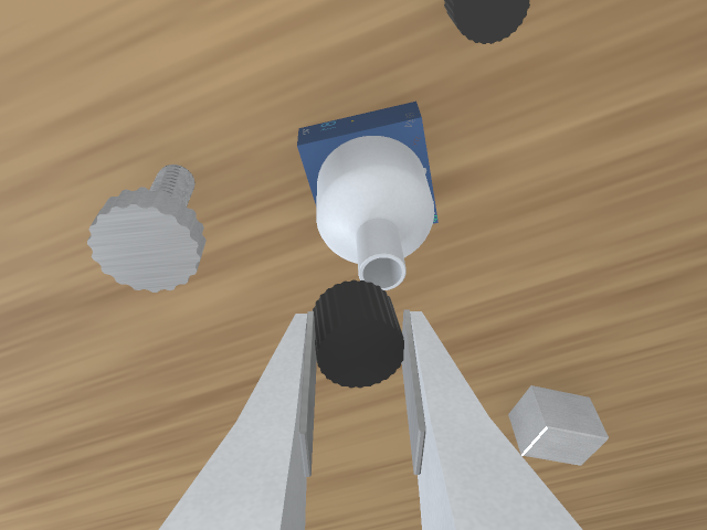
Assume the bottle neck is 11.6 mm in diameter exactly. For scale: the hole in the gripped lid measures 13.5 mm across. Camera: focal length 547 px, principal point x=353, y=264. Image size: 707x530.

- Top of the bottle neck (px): x=382, y=273
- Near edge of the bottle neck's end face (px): x=381, y=254
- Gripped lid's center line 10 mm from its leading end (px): x=358, y=341
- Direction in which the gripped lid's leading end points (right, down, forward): [-0.13, -0.52, 0.84]
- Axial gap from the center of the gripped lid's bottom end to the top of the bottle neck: 9.4 mm
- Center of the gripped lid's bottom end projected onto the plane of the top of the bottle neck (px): x=351, y=287
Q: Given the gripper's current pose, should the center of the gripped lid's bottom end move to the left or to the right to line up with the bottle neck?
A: Right
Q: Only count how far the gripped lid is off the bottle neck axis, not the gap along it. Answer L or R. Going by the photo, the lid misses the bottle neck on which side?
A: L
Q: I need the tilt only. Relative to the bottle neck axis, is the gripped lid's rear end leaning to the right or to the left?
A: Right
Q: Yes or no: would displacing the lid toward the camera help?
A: Yes
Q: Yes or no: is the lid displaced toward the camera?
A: No
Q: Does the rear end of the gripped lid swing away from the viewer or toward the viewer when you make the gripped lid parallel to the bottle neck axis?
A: Away
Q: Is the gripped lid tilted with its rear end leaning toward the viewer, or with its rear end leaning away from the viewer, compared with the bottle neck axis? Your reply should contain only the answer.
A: Toward
